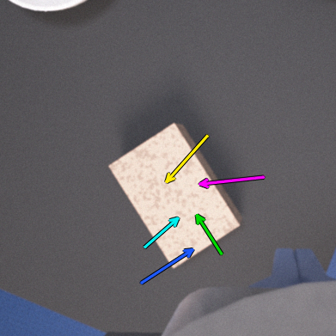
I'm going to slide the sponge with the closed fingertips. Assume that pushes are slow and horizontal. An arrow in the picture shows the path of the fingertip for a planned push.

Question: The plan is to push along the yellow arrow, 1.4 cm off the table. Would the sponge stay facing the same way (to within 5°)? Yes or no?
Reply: No
